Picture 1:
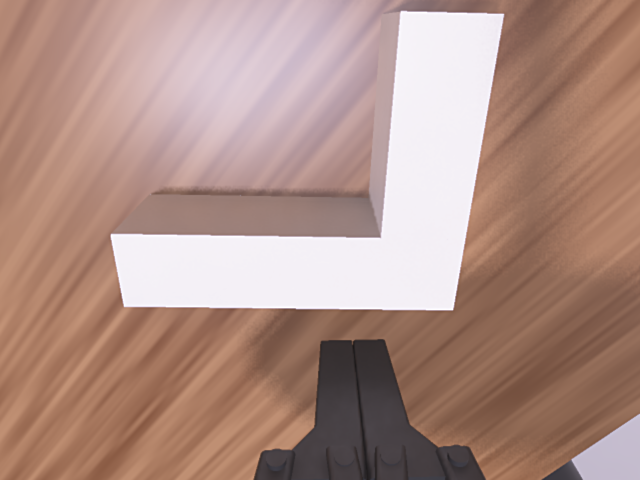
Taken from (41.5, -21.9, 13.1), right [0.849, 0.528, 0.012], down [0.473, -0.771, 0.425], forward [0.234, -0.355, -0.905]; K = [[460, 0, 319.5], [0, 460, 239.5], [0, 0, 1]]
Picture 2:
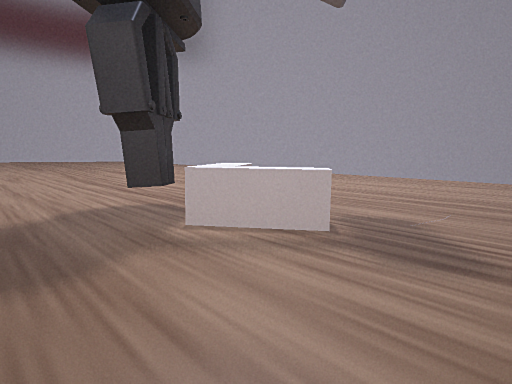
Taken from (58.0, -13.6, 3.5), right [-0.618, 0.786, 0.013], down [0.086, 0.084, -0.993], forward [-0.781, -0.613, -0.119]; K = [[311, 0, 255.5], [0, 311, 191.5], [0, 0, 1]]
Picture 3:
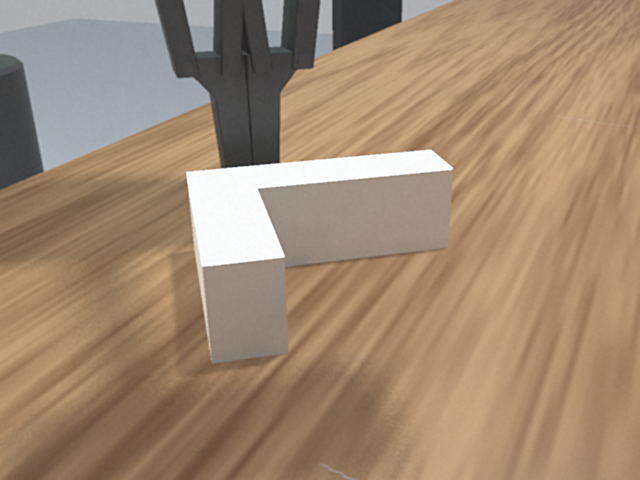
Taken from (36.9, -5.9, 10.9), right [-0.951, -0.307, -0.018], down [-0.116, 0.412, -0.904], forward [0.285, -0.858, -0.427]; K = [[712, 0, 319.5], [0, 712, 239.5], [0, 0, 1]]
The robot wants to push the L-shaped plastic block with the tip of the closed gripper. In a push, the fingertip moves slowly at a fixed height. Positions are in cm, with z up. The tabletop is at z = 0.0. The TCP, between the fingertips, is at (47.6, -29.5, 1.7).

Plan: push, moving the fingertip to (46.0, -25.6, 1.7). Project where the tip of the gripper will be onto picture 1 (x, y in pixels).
(381, 246)

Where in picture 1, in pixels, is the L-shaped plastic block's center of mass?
(336, 206)

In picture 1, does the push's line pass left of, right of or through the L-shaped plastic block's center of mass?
Right of it

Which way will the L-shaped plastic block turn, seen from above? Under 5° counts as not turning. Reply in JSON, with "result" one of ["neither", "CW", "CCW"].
{"result": "CCW"}

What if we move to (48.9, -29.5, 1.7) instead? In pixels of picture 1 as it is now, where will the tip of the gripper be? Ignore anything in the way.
(387, 381)

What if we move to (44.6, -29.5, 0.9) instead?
(270, 308)

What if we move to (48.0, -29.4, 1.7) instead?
(364, 367)
